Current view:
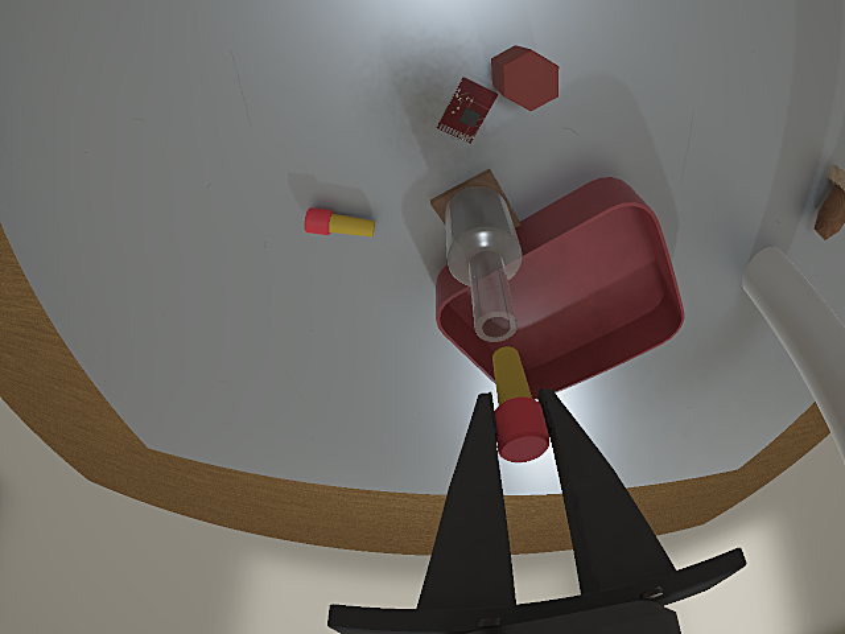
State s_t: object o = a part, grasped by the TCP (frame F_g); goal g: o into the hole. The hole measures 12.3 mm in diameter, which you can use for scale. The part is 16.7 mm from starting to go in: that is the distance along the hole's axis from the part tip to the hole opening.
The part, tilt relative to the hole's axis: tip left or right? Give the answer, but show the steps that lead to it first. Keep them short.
Tip at x=505, y=356
30 mm back along its center line: x=517, y=415
If it were straight, that would be at x=515, y=421
The difference has a component of 3.5 px right
At about 2.9 px/mm, that's 3.5 / 2.9 = 1.2 mm
Its back end leans asin(1.2 / 30) = 2° that way, so its tip points left
Final answer: left
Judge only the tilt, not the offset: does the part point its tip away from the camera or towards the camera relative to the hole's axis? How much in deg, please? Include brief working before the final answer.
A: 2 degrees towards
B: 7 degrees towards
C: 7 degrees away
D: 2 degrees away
If it were straight, the part would be seen about 50° from end-on
It's seen about 43° from end-on
Its back end leans 50 - 43 = 7° towards the camera, so its tip points away from the camera
Final answer: C
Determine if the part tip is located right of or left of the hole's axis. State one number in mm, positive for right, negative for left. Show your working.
Tip at x=505, y=356, hole at x=496, y=327
Gap along the axis ≈ 16.7 mm
Pushed straight in, it lands at x=500, y=327
Its miss has a component of 4.5 px right
Scale that way ≈ 2.33 px/mm
Offset = 4.5 / 2.33 = 1.9 mm
Final answer: 1.9
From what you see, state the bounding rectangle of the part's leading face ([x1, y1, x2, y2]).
[492, 346, 518, 366]
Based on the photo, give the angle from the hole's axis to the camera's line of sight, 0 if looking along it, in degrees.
45 degrees
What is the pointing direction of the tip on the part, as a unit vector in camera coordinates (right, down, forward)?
[0.01, -0.57, 0.82]
